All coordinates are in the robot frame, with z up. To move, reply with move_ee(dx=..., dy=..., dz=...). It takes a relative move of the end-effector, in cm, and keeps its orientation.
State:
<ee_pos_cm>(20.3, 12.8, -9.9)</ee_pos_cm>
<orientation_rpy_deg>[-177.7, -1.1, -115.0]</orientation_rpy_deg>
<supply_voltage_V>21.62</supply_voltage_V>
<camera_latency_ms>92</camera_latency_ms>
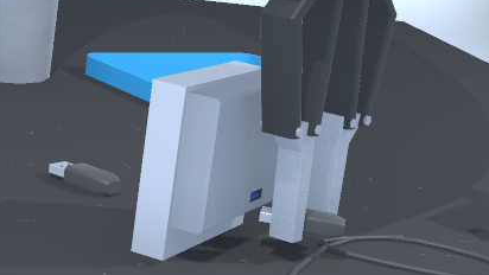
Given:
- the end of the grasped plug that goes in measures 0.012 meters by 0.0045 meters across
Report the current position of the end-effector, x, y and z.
(20.3, 12.8, -9.9)
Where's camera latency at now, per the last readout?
92 ms
